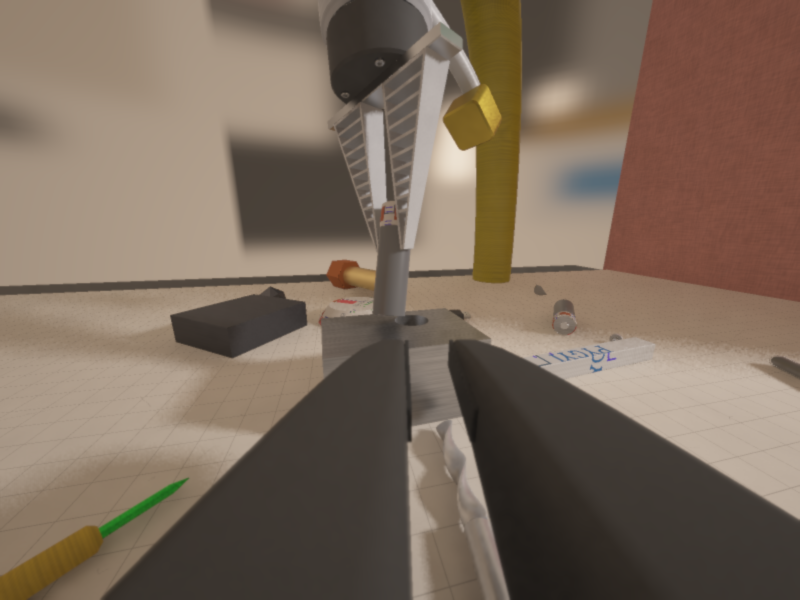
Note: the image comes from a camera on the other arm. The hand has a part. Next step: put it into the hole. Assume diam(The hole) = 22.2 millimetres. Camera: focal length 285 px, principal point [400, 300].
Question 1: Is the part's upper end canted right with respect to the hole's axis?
yes

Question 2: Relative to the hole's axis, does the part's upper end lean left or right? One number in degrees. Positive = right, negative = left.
5.1

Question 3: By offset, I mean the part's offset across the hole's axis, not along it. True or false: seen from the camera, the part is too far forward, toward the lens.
True

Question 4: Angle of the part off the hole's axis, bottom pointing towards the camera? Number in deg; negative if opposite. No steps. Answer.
16.1

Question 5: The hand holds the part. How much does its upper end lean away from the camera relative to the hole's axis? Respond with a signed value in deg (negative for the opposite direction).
16.1
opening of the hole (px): [411, 320]
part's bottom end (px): [388, 315]
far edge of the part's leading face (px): [388, 314]
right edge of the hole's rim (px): [428, 320]
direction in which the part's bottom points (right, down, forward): [-0.09, 1.00, -0.02]
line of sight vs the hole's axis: 70.9°
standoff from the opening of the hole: 4.4 mm
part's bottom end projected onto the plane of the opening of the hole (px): [388, 321]
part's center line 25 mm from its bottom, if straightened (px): [388, 276]
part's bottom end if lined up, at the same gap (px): [411, 313]
